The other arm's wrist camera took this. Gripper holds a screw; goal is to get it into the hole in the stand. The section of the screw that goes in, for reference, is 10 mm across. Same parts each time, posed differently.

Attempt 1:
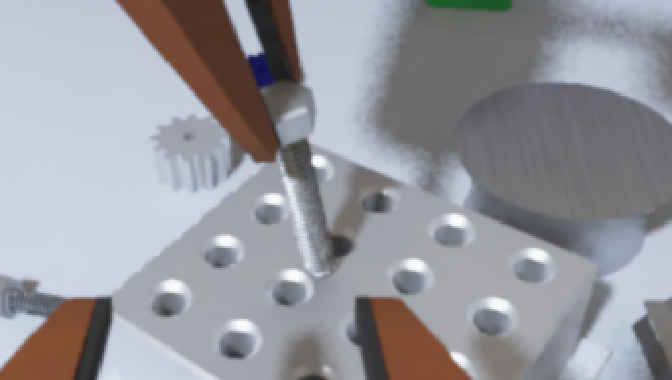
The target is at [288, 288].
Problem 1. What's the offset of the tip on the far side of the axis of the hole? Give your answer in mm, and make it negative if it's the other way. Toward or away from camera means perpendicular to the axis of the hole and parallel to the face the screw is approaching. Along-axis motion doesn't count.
+7.4

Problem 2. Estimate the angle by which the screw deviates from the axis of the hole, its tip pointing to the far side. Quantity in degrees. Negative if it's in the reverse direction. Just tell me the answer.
+3

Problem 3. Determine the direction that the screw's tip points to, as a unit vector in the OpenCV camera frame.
[0.22, 0.66, 0.72]

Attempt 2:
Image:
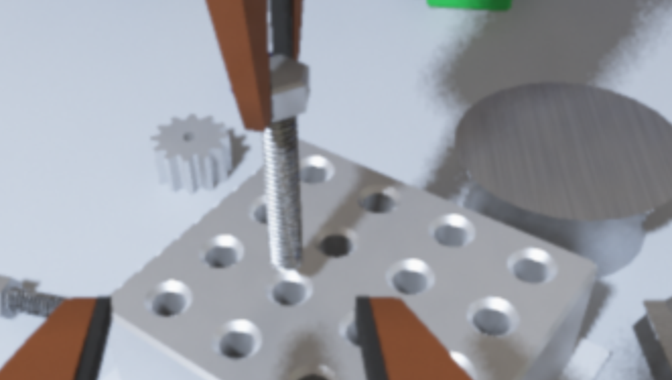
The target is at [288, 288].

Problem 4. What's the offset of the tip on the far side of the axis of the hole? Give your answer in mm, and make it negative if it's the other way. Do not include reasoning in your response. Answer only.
0.0

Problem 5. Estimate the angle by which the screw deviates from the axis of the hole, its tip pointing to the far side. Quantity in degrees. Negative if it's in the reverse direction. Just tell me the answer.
0

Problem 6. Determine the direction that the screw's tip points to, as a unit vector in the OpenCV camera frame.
[0.08, 0.71, 0.70]

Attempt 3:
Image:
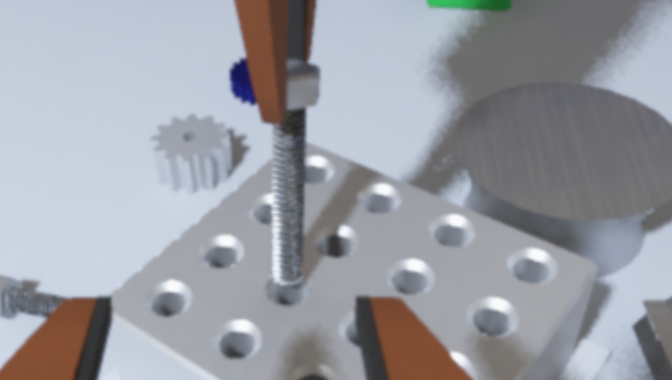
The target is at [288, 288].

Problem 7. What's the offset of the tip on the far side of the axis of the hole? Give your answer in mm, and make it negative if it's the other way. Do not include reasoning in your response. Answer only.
+1.6

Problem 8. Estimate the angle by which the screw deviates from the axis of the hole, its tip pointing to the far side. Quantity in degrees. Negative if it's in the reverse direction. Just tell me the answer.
-15

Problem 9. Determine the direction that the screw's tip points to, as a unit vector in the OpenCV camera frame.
[0.01, 0.87, 0.50]

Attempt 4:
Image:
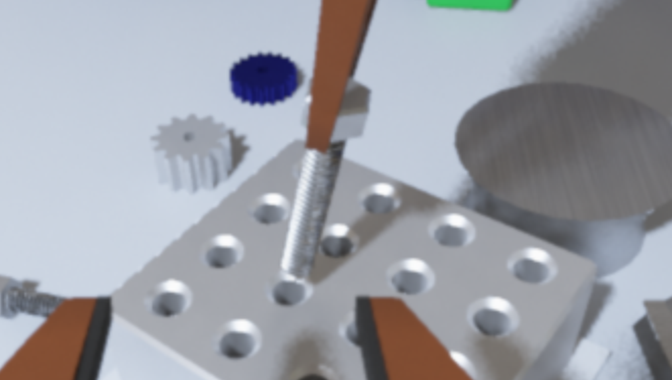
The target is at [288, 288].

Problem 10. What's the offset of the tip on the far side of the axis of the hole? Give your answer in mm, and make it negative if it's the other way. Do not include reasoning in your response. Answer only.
-1.4

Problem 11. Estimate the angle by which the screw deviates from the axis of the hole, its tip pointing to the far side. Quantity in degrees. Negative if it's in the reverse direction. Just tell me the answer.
+4

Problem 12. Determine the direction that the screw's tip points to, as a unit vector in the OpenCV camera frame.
[-0.11, 0.66, 0.74]

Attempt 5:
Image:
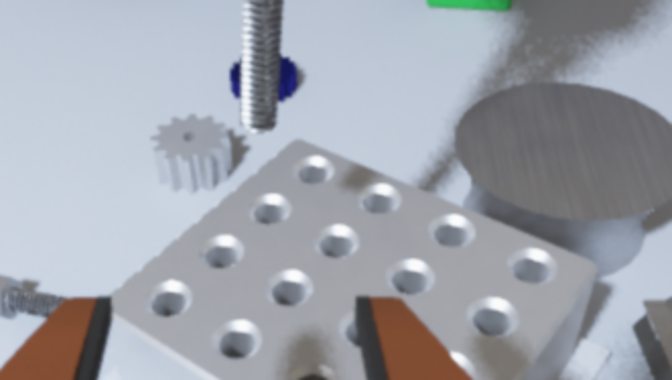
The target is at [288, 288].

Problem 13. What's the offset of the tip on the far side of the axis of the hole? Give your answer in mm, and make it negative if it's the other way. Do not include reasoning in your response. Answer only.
+1.9

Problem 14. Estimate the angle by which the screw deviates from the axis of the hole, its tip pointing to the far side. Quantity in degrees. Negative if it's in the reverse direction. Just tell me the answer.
-4

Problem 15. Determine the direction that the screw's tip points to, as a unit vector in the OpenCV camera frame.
[-0.03, 0.77, 0.64]

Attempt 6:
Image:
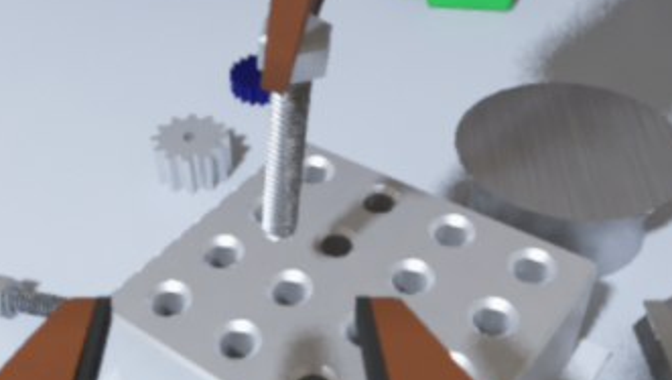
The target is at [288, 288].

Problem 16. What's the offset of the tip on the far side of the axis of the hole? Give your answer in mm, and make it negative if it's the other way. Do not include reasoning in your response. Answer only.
-4.1

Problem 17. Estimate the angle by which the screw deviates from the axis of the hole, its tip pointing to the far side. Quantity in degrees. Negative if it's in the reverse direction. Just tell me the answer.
+5

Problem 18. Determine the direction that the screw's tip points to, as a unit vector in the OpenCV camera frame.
[-0.03, 0.65, 0.76]

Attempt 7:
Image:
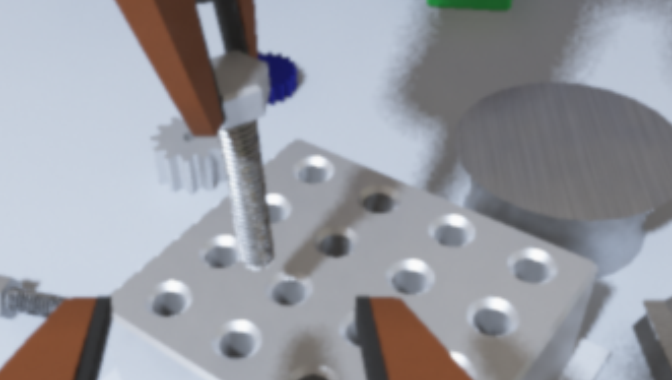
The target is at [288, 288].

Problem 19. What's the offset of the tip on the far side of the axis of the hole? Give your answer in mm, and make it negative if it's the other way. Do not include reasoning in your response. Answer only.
-9.1

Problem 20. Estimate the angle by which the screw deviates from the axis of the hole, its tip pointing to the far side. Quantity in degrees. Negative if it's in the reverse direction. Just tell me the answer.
+7

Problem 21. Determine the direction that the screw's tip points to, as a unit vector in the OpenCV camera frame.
[0.11, 0.63, 0.77]

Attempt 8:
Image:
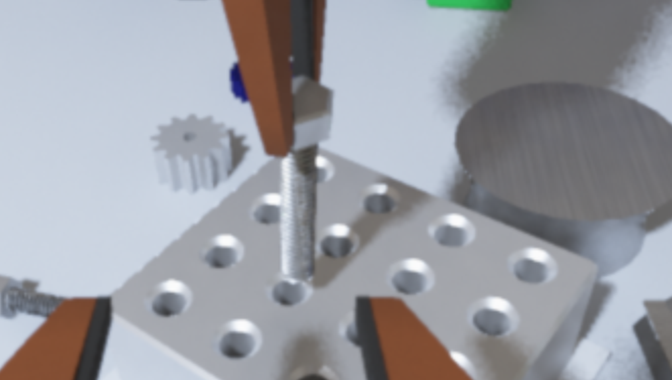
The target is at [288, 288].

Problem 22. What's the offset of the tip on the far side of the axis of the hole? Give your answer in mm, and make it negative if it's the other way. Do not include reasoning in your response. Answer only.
-4.8

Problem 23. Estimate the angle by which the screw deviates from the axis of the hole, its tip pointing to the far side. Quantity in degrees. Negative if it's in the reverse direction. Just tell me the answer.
+6

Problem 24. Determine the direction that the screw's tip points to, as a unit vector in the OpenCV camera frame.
[0.05, 0.64, 0.77]
